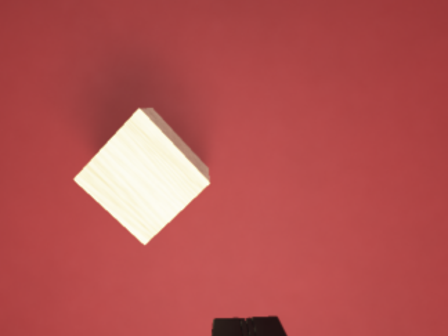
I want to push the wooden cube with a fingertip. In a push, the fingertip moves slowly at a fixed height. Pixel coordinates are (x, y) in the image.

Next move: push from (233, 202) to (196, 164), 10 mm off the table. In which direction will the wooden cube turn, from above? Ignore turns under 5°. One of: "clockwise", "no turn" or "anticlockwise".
anticlockwise
